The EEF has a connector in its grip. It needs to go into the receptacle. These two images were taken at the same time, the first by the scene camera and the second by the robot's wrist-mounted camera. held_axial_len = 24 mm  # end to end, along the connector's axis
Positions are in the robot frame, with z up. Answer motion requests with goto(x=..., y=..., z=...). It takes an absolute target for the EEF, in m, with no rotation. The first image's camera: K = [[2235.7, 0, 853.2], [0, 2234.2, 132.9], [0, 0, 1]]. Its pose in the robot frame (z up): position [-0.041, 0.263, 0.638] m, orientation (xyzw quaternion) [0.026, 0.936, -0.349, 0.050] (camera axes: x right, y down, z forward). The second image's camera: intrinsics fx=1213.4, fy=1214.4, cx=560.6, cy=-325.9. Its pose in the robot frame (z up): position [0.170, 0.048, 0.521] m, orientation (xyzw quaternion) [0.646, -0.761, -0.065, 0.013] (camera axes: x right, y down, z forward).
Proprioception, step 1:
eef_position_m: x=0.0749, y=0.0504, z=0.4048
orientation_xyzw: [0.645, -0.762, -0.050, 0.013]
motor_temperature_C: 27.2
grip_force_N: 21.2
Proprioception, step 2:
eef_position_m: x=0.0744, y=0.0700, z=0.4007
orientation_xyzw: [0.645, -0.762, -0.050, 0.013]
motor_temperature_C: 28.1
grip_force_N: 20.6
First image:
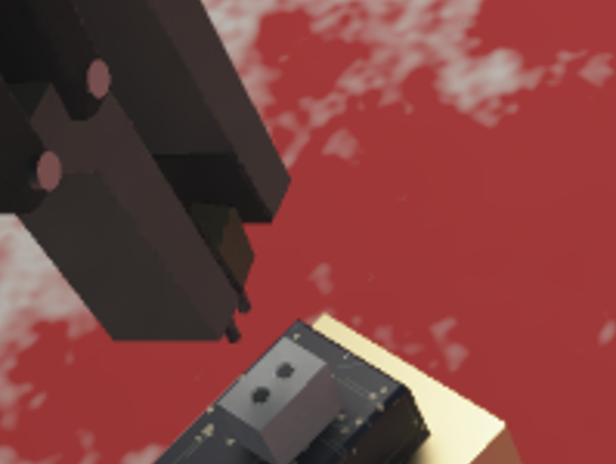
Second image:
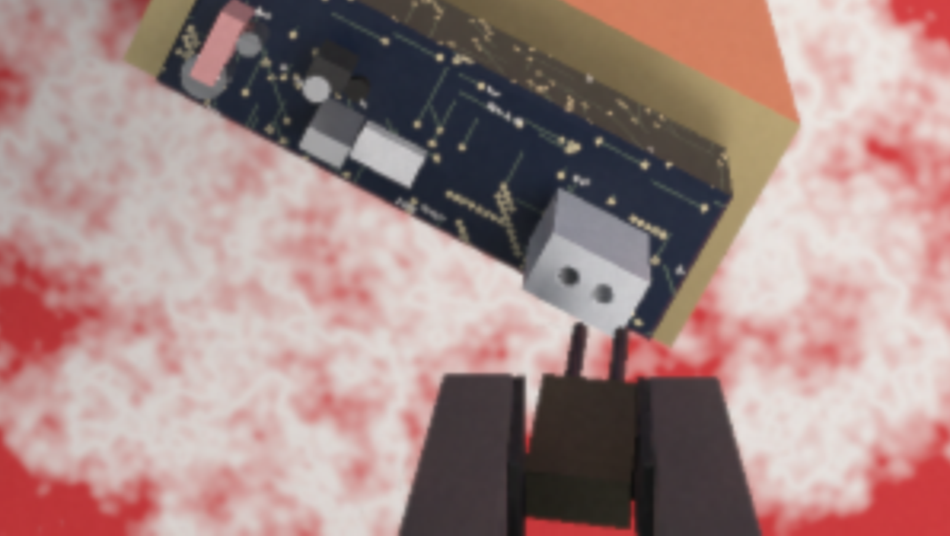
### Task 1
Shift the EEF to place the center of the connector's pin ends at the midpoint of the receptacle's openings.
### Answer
goto(x=0.0728, y=0.0728, z=0.3889)
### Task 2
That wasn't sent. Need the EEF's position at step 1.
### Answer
x=0.0749, y=0.0504, z=0.4048
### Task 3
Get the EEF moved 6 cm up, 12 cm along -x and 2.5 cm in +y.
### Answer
goto(x=-0.0456, y=0.0950, z=0.4607)
